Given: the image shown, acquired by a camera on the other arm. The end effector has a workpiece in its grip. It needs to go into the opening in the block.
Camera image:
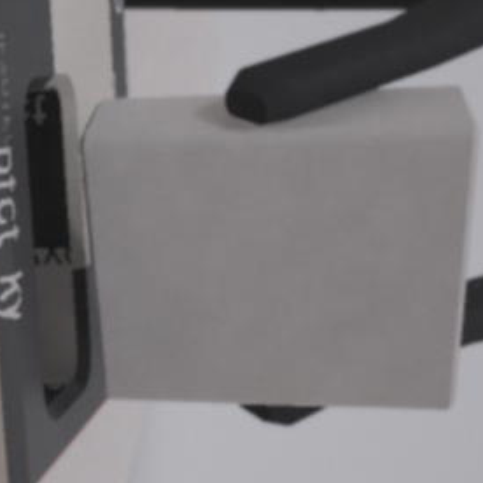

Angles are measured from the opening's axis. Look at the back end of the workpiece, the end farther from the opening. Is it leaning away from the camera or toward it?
Away
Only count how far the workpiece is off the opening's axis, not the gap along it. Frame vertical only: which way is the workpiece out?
Toward the bottom
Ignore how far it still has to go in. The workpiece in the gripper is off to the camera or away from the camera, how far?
Away from the camera, 2 mm.
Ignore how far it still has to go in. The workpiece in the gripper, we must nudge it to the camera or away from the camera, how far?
To the camera, 2 mm.
